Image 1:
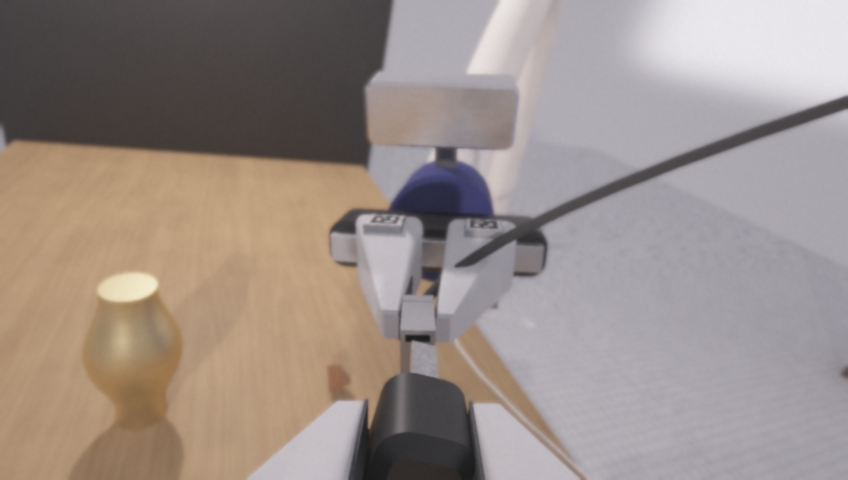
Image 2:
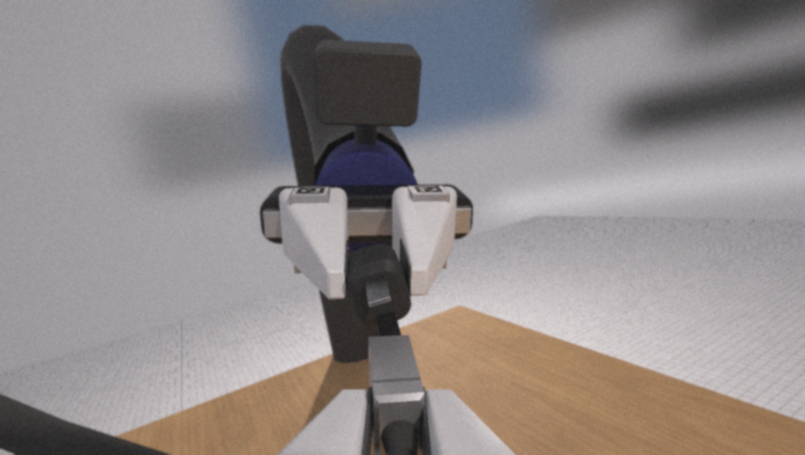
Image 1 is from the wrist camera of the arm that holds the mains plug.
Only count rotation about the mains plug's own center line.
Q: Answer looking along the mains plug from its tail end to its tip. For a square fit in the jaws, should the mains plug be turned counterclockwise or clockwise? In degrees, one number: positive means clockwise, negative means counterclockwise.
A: -15
